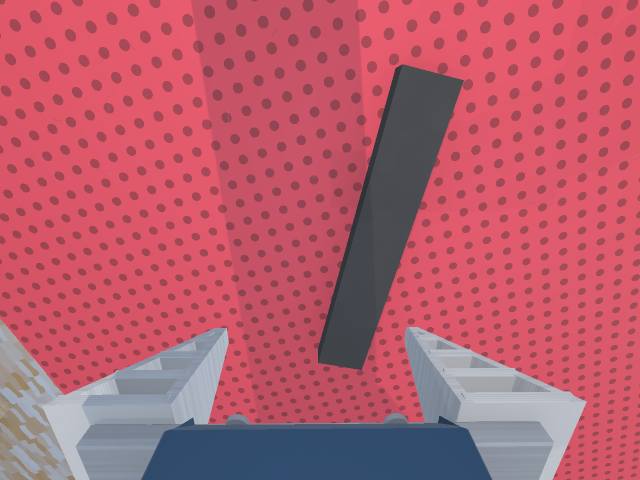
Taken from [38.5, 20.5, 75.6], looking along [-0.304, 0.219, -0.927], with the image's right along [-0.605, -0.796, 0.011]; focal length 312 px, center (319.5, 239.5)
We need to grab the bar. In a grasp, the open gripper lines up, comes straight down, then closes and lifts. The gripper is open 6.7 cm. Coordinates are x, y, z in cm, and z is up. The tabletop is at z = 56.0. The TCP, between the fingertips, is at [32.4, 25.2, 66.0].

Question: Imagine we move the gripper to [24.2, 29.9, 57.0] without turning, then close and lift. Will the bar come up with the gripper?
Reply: Yes

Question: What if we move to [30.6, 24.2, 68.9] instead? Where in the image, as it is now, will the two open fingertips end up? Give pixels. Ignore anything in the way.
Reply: [269, 420] and [491, 418]

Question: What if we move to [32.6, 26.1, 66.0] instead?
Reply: [206, 343] and [382, 342]
